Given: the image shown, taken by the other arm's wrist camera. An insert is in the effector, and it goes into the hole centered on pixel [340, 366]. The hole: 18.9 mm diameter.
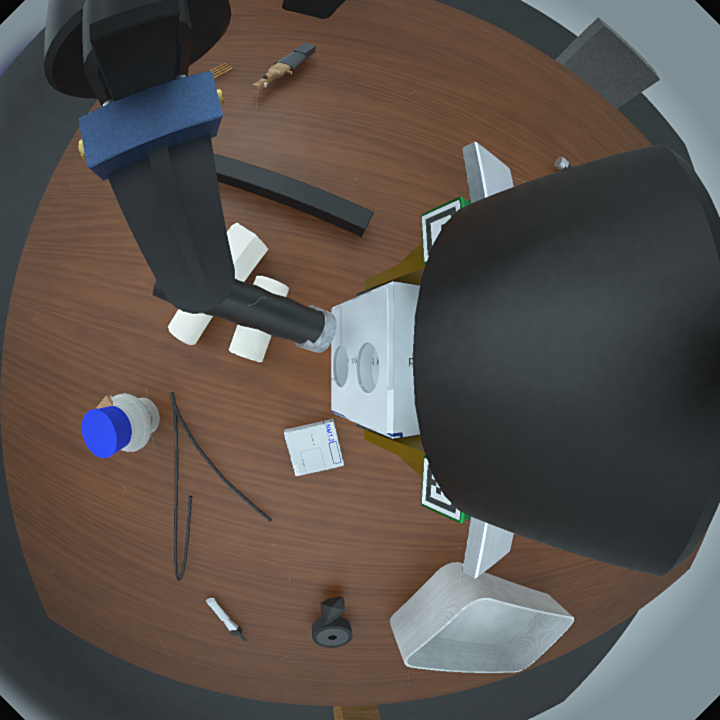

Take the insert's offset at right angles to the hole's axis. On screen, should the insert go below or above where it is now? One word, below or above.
below

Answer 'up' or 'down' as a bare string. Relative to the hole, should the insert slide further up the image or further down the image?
down

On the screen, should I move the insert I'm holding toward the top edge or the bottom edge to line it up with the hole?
bottom

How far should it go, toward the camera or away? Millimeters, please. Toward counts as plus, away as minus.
-4.8 mm

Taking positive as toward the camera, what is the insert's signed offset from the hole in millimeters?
+4.8 mm

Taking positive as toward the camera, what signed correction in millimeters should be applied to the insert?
-4.8 mm

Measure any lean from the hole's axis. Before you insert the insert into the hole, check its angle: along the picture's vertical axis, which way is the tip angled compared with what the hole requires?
Down

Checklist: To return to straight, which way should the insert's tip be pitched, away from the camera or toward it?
The tip should be pitched 12° toward the camera.

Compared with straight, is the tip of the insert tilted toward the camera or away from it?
The tip is tilted 12° away from the camera.

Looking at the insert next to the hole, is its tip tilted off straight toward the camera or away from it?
Its tip is tilted off away from the camera.
